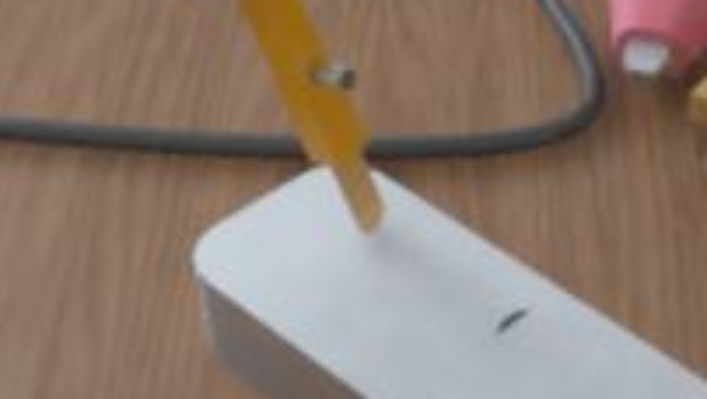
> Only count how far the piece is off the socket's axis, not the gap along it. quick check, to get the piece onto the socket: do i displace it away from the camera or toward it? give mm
toward the camera, 22.5 mm

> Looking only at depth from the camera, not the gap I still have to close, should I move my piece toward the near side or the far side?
Toward the near side.

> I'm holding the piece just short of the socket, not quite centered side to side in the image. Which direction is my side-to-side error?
Leftward.

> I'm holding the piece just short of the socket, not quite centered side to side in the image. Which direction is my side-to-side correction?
Rightward.

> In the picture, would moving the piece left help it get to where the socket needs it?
No

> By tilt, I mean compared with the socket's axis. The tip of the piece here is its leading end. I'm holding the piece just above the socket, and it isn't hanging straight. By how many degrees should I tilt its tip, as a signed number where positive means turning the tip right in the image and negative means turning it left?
-17°
